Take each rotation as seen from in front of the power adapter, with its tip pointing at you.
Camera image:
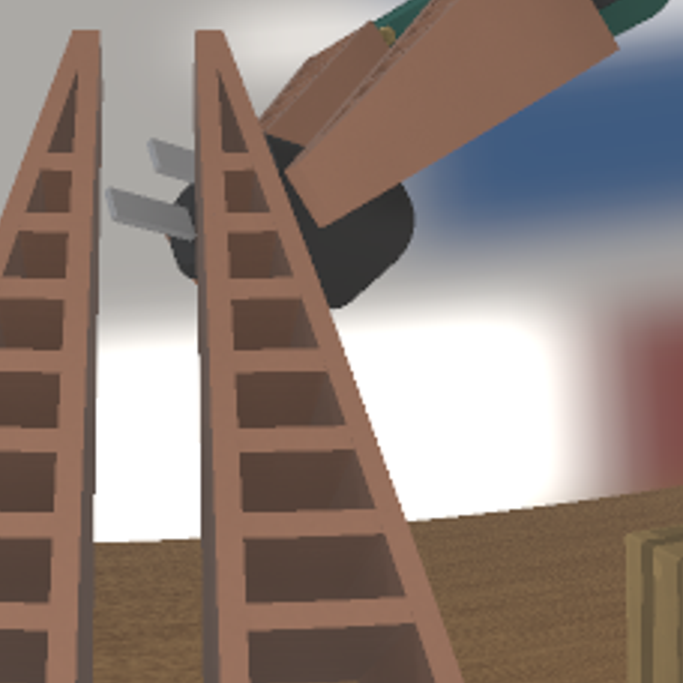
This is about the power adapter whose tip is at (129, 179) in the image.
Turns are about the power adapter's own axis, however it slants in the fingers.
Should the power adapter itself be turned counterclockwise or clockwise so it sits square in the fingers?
Clockwise
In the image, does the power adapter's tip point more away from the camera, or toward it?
Toward
